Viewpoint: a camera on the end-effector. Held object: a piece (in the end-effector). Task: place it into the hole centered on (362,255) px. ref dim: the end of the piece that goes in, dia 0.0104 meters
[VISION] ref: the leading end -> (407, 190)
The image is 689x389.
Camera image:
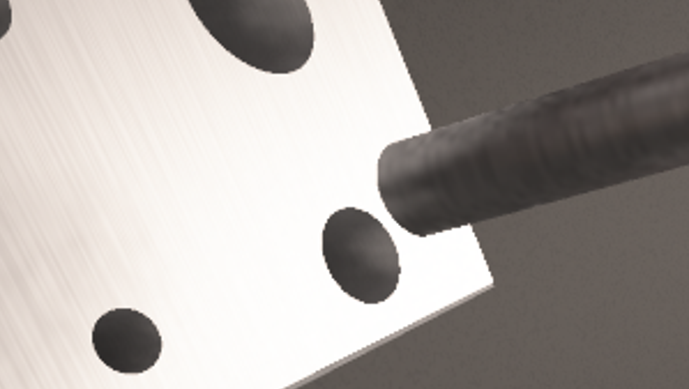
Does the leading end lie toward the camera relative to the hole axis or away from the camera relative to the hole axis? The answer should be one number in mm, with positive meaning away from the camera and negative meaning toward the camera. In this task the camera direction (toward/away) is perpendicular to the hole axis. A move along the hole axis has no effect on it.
-15

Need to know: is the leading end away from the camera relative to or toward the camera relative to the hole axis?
Toward

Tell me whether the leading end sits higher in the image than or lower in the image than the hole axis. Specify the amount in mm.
Higher, 5 mm
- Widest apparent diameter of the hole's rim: 102 px
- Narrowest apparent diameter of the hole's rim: 71 px
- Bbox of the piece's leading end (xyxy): [376, 149, 435, 232]
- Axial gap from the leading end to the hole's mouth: 22 mm

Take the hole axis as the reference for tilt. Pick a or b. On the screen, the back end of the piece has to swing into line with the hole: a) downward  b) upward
b

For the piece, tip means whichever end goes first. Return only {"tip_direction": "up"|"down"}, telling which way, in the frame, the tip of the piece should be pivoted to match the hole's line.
{"tip_direction": "down"}

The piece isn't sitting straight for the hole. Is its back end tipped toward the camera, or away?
Away

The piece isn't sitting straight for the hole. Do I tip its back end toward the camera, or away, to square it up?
Toward
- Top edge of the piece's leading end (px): (391, 149)
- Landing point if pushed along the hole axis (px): (258, 243)
